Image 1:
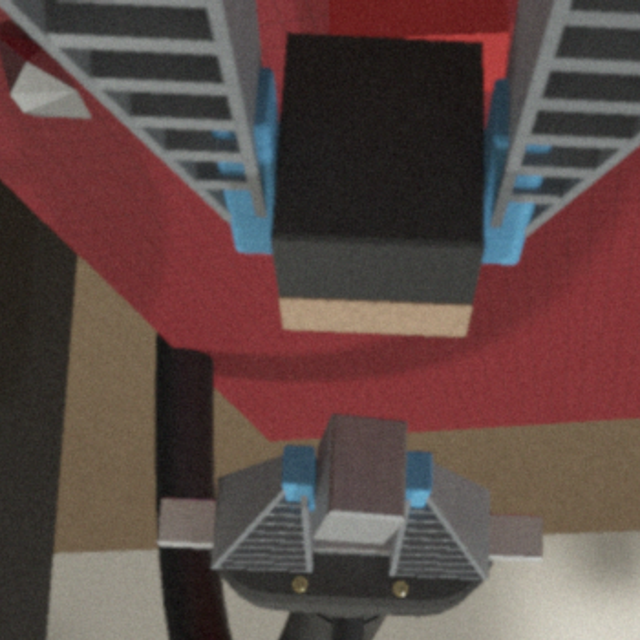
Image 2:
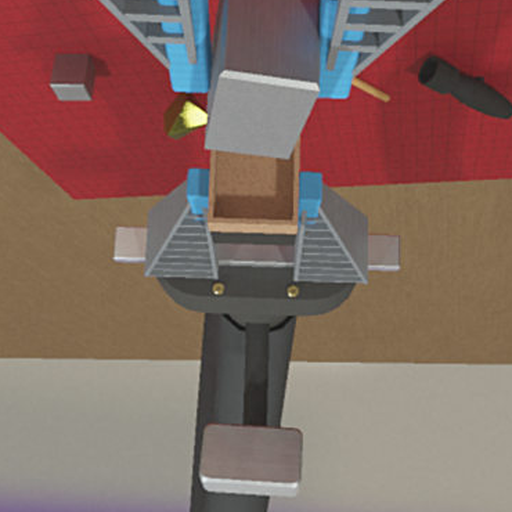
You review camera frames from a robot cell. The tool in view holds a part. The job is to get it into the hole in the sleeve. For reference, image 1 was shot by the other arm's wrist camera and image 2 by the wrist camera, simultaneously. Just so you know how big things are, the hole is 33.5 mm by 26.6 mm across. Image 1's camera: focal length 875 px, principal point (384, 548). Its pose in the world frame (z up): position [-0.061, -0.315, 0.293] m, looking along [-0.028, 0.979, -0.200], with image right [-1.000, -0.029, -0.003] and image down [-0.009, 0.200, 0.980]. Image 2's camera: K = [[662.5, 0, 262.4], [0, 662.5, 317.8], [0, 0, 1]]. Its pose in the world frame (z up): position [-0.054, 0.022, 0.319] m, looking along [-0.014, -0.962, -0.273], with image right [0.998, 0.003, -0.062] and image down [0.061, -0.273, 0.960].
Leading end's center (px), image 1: (369, 465)
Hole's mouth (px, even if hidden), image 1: (378, 237)
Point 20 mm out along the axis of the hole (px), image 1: (375, 303)
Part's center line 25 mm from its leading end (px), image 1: (351, 492)
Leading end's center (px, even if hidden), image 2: (248, 105)
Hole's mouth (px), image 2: (254, 171)
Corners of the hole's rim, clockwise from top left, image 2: (217, 124), (295, 126), (292, 220), (212, 217)
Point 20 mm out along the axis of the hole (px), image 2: (253, 145)
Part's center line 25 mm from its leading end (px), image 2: (269, 33)
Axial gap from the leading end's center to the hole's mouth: 69.7 mm
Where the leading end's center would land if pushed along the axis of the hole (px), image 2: (253, 209)
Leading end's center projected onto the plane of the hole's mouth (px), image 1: (374, 306)
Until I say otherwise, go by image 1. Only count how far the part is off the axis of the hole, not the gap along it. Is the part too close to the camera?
Yes.
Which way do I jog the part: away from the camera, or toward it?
away
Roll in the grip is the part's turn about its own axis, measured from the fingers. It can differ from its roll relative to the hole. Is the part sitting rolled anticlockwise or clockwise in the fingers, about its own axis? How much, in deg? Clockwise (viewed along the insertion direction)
0 degrees
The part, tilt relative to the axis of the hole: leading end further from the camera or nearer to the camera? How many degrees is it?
Nearer, 5 degrees
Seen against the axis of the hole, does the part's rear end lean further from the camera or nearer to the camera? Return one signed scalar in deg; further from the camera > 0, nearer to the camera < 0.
5
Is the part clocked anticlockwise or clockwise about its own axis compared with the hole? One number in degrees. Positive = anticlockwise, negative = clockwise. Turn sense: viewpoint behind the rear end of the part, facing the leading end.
0
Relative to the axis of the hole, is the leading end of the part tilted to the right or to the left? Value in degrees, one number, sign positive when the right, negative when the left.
11
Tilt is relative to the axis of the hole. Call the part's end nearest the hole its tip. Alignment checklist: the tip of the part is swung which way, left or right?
right
